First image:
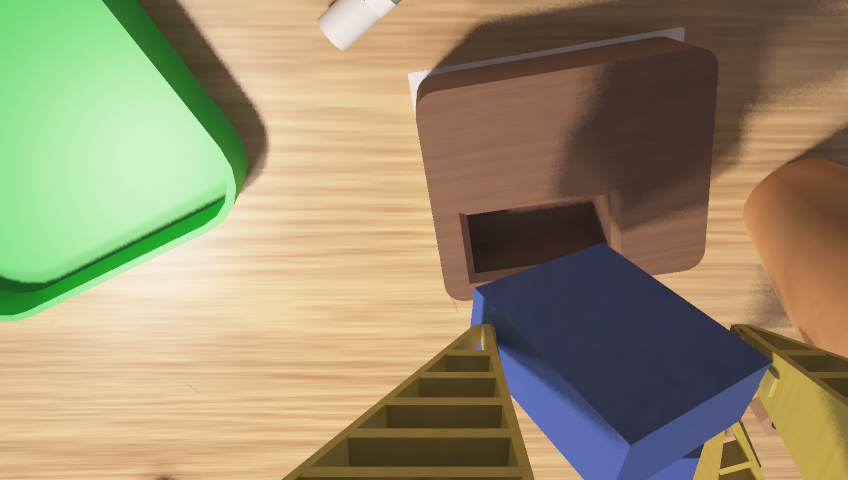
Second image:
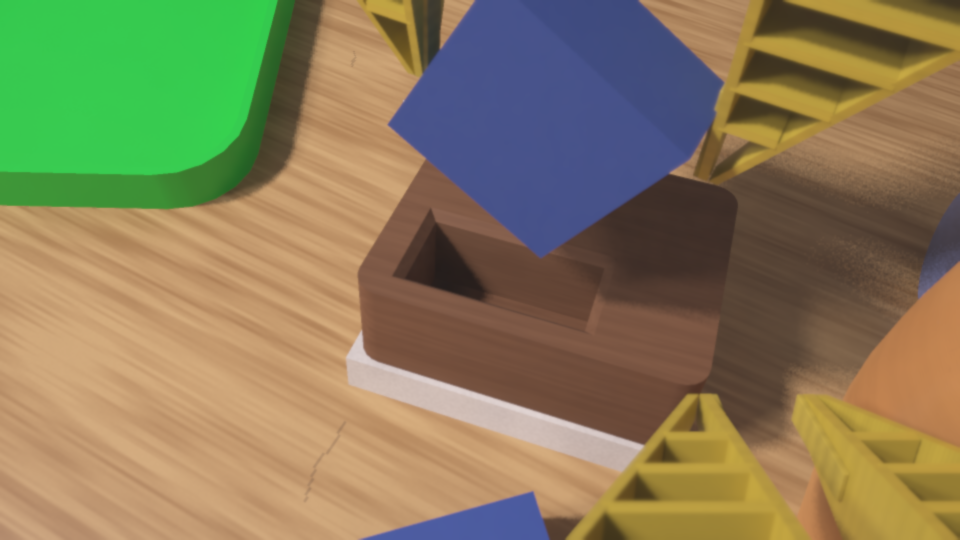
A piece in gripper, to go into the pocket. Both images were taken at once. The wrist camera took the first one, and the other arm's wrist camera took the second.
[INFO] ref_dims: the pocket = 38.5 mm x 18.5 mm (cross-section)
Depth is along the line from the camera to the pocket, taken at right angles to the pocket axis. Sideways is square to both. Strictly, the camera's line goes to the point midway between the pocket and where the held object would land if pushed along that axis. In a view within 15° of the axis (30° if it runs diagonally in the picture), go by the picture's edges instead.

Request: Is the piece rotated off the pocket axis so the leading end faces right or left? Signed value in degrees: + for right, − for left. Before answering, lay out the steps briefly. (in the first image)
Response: Leading end at (537, 292)
30 mm back along its center line: (637, 382)
If it were straight, that would be at (567, 380)
The difference has a component of 66.4 px right
At about 5.47 px/mm, that's 66.4 / 5.47 = 12.1 mm
Its back end leans asin(12.1 / 30) = 24° that way, so its leading end points left
=> -24

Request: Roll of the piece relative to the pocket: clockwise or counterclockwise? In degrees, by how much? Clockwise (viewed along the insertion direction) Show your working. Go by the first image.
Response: Across its leading end, its midline runs from (471, 317) to (595, 270)
Matched to the pocket, that would run from (471, 327) to (597, 260)
So it's rolled about 9° clockwise
=> Clockwise, 9 deg

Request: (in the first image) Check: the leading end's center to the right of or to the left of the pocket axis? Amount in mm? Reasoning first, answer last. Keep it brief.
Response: Leading end at (537, 292), pocket at (541, 238)
Gap along the axis ≈ 26.0 mm
Pushed straight in, it lands at (520, 241)
Its miss has a component of 21.5 px left
Scale that way ≈ 3.72 px/mm
Offset = 21.5 / 3.72 = 5.8 mm
=> Left, 5.8 mm

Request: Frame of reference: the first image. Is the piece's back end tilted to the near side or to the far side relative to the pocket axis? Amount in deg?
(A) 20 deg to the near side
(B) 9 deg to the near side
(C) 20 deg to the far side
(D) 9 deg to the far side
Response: C
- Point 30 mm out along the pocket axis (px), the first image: (567, 298)
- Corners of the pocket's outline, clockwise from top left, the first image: (467, 218), (612, 196), (613, 257), (475, 277)
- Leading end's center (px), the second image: (488, 163)
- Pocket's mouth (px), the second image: (507, 266)
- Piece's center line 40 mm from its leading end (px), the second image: (608, 45)
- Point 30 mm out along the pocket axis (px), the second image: (520, 153)
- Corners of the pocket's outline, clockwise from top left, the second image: (436, 215), (606, 261), (586, 325), (404, 272)
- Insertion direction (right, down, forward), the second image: [-0.06, 0.68, 0.73]
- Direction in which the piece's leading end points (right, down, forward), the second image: [-0.43, 0.31, 0.85]
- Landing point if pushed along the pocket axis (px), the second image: (480, 259)

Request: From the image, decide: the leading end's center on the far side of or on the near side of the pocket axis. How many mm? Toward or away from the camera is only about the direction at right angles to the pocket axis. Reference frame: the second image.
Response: Far side, 1.3 mm

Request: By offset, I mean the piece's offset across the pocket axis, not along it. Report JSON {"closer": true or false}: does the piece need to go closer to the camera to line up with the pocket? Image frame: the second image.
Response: {"closer": true}
